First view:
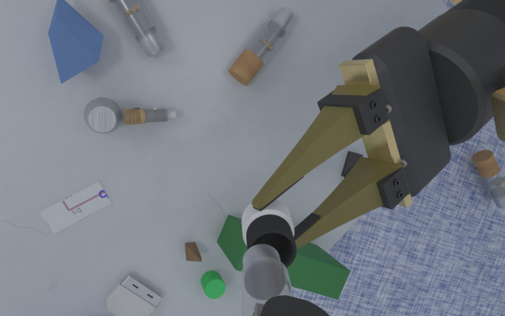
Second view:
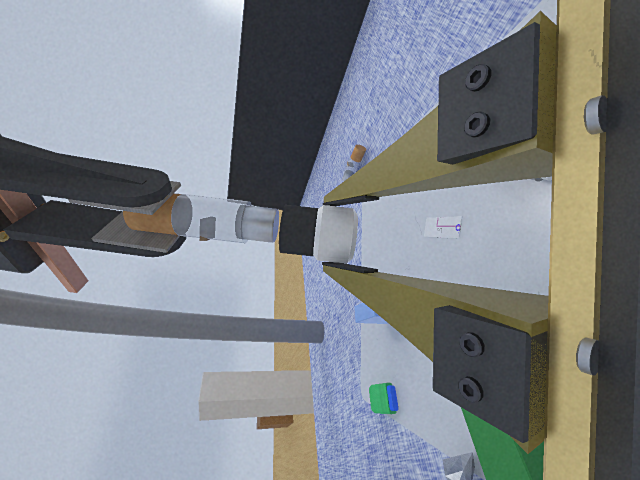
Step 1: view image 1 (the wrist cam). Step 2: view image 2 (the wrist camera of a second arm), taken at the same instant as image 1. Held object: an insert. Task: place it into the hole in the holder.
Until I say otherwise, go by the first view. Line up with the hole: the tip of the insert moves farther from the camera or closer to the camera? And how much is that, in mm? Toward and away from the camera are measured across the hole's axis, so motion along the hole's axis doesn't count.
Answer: Closer, 0.2 mm
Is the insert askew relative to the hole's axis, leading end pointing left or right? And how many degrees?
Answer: 0 degrees
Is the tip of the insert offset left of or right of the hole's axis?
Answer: Left
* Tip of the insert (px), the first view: (261, 259)
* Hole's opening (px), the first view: (272, 251)
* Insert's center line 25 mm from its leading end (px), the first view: (267, 297)
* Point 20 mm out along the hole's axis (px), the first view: (277, 280)
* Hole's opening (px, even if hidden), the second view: (283, 228)
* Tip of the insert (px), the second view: (276, 225)
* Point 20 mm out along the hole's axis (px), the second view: (237, 223)
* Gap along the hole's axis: 4.1 mm
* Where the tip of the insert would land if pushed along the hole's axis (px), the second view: (285, 226)
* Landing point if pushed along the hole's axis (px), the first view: (260, 254)
